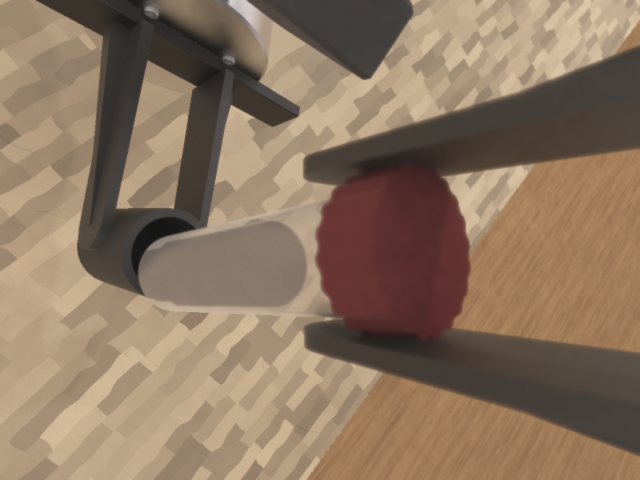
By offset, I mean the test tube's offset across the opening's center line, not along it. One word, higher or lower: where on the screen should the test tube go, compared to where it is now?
higher

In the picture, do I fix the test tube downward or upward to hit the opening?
Fix it upward in the picture.

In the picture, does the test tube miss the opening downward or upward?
It misses downward in the picture.

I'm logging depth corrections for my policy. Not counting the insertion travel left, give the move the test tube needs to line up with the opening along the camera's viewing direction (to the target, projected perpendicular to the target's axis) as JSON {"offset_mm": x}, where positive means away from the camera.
{"offset_mm": -2}

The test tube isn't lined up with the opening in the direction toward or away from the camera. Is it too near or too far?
Too far

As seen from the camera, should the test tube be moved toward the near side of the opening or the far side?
near

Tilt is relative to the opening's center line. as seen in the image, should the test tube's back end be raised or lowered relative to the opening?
it should be lowered.

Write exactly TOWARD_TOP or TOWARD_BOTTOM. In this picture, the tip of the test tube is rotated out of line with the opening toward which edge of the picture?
TOWARD_BOTTOM

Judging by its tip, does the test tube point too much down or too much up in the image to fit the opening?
down
